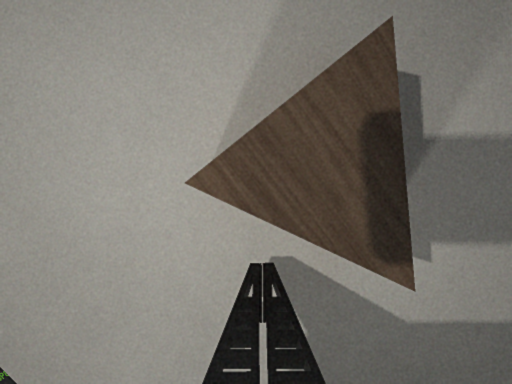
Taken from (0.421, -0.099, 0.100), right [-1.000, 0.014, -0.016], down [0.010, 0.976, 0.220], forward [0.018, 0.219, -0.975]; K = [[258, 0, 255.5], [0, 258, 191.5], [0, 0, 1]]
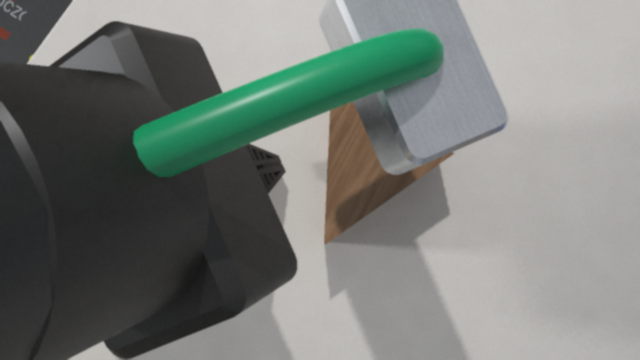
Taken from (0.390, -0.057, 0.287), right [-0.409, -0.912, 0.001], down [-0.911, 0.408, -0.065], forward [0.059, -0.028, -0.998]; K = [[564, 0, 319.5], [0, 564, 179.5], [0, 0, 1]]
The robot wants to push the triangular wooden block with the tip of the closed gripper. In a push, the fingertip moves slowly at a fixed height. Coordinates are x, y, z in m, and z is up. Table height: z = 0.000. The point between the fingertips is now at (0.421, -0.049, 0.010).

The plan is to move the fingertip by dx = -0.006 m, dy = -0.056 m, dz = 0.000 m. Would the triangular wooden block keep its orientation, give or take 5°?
No.
